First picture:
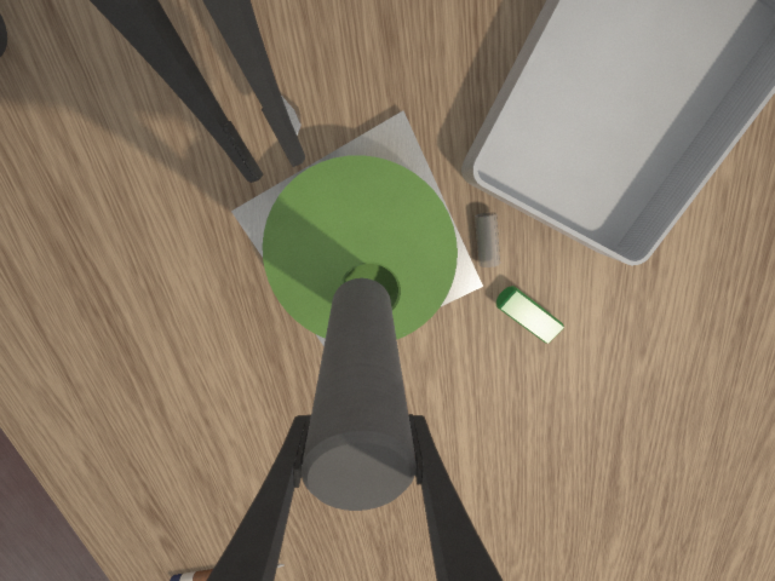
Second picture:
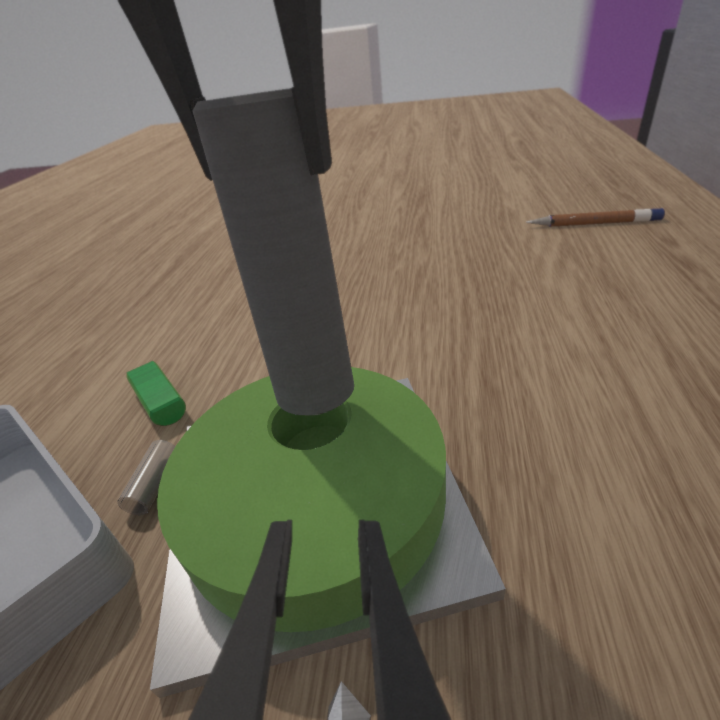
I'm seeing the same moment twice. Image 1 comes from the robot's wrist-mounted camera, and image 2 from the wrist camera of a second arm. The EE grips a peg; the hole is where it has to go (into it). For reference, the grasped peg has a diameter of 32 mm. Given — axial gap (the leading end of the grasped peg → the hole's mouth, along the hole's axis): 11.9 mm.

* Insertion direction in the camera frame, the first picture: [-0.03, -0.36, 0.93]
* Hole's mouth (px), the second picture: [309, 417]
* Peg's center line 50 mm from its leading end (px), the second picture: [289, 278]
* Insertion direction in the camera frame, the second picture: [0.10, 0.79, 0.61]
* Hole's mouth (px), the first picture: [370, 291]
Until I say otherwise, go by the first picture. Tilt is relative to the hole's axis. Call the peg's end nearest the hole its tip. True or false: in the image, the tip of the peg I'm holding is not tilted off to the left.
False
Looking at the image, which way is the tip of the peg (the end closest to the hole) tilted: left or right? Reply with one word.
left
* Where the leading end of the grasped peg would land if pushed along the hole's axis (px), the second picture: [321, 414]
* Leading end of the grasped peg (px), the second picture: [316, 394]
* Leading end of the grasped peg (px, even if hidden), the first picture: [361, 303]
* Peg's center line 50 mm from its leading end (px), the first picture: [361, 356]
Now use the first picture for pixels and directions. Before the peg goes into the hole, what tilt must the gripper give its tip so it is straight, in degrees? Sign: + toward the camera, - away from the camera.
-5°
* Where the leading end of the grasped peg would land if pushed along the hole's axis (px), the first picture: [362, 295]
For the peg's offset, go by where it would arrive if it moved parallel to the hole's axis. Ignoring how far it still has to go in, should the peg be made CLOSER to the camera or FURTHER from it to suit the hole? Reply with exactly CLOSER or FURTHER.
CLOSER
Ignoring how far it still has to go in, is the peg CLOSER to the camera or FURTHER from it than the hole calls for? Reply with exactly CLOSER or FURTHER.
FURTHER
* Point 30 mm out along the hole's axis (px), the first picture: [368, 312]
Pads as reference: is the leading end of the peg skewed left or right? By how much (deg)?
Left, 1 degree
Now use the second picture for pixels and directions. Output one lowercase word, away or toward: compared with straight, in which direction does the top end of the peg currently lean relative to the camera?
away
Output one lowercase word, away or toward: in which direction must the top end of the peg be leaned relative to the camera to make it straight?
toward
